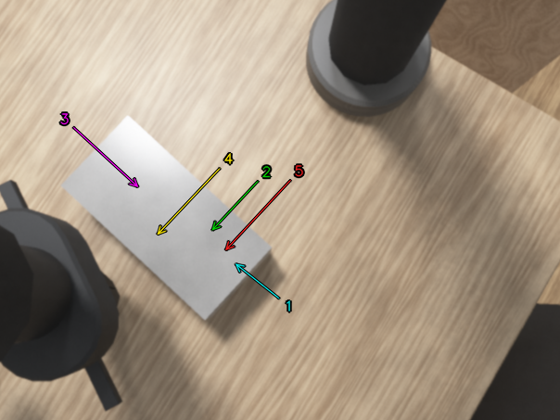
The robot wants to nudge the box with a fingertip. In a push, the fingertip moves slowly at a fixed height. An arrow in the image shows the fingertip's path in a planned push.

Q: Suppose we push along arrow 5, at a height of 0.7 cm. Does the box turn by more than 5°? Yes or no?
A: Yes
